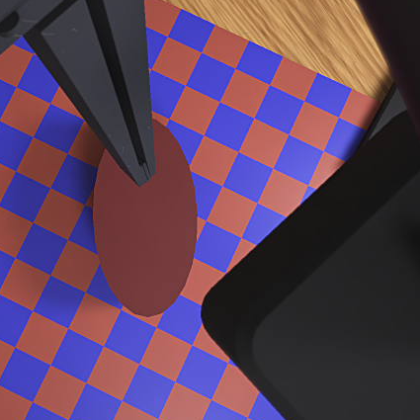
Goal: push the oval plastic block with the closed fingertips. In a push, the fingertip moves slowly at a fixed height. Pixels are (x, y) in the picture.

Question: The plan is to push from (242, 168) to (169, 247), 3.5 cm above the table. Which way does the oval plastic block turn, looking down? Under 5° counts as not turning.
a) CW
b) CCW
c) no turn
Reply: a
